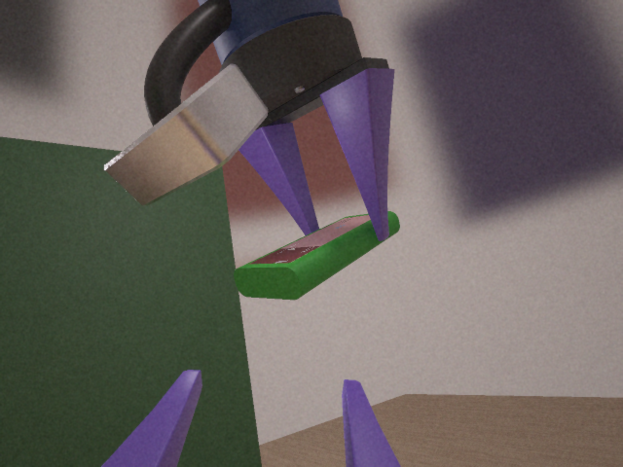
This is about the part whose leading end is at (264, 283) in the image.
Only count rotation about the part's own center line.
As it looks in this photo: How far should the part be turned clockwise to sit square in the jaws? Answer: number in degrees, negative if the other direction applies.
-5
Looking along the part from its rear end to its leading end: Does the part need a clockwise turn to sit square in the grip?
Yes
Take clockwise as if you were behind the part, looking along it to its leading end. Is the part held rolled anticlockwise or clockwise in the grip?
Anticlockwise
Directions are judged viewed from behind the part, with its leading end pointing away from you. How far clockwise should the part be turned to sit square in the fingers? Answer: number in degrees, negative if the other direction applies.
5
